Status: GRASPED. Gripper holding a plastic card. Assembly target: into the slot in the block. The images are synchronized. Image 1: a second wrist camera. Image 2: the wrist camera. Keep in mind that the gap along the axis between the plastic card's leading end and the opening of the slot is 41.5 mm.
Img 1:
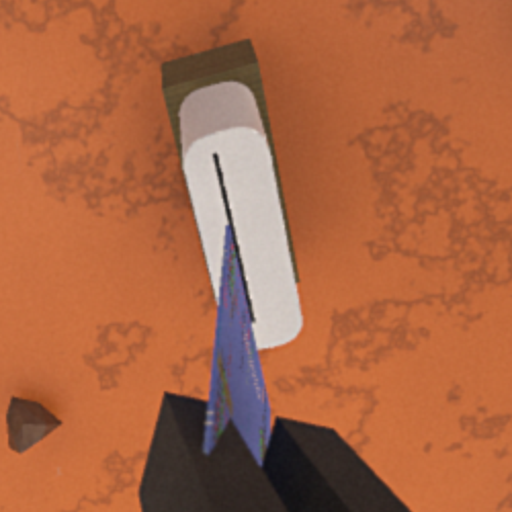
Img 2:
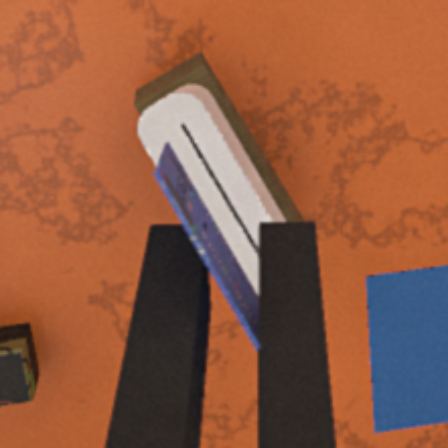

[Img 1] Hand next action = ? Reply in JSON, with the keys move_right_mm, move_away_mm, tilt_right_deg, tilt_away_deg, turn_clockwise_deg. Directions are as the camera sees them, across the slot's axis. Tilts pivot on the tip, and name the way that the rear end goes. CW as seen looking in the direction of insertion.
{"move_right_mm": -0.2, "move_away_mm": 0.0, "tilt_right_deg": 7, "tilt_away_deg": -1, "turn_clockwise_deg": 0}

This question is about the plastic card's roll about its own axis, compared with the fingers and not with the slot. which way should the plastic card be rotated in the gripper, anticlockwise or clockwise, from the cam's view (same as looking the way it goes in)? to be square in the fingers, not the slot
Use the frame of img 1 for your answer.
clockwise
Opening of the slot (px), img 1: (235, 243)
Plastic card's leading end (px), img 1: (249, 323)
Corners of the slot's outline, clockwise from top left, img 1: (213, 157), (218, 156), (255, 319), (250, 320)
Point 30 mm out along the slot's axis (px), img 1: (244, 298)
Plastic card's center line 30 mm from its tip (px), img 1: (245, 403)
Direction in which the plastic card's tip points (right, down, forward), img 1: [0.19, -0.59, 0.79]
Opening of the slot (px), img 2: (226, 199)
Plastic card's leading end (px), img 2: (218, 230)
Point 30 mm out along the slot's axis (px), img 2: (221, 220)
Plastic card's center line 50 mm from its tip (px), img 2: (227, 269)
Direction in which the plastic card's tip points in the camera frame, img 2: [-0.11, 0.00, 0.99]
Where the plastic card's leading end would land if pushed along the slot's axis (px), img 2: (226, 199)
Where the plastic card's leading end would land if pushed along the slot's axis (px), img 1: (235, 243)
